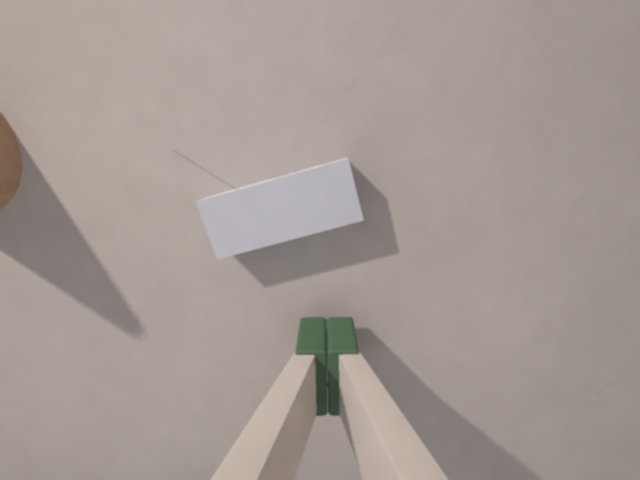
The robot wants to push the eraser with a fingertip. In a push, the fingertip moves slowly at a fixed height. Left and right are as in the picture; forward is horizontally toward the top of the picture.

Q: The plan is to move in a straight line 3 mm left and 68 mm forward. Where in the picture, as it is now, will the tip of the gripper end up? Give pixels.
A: [320, 180]

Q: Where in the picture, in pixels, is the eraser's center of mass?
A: [282, 208]

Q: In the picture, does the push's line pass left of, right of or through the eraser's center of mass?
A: Right of it

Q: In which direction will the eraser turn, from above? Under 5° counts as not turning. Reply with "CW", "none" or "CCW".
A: CCW
